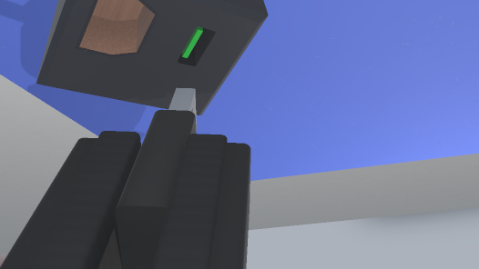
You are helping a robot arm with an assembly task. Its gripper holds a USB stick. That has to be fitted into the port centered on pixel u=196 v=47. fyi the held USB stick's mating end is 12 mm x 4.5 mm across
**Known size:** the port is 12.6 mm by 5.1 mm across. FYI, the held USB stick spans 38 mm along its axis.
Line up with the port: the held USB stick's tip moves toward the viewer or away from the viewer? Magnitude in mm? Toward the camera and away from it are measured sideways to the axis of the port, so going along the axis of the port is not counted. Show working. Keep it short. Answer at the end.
Tip at (186, 109), port at (196, 47)
Gap along the axis ≈ 11.3 mm
Pushed straight in, it lands at (184, 74)
Its miss has a component of 26.3 px away from the viewer
Scale that way ≈ 2.84 px/mm
Offset = 26.3 / 2.84 = 9.3 mm
So: toward, 9.3 mm
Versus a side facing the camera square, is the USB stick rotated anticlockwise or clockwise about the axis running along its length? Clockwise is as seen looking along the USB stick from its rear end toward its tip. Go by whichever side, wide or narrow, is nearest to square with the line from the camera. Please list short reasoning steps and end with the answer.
Across its tip, its midline runs from (177, 108) to (196, 109)
Square to the camera, that would run from (177, 106) to (195, 111)
So it's rolled about 16° anticlockwise
So: anticlockwise
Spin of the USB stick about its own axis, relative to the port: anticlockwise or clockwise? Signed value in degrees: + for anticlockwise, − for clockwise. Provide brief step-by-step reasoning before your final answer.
Across its tip, its midline runs from (177, 108) to (196, 109)
Matched to the port, that would run from (178, 105) to (195, 112)
So it's rolled about 26° anticlockwise
So: 26
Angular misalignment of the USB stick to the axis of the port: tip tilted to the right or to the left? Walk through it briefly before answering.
Tip at (186, 109)
30 mm back along its center line: (157, 207)
If it were straight, that would be at (196, 232)
The difference has a component of 35.1 px to the left
At about 5.63 px/mm, that's 35.1 / 5.63 = 6.2 mm
Its rear end leans asin(6.2 / 30) = 12° that way, so its tip points to the right
So: right
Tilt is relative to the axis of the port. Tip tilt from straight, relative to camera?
16° away from the camera.
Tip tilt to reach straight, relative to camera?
16° toward the camera.
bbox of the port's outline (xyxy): [176, 26, 216, 66]
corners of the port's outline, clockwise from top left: (197, 26), (216, 31), (195, 66), (176, 62)
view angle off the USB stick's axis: 36 degrees
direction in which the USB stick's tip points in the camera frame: [0.01, -0.41, 0.91]
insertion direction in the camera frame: [-0.19, -0.63, 0.75]
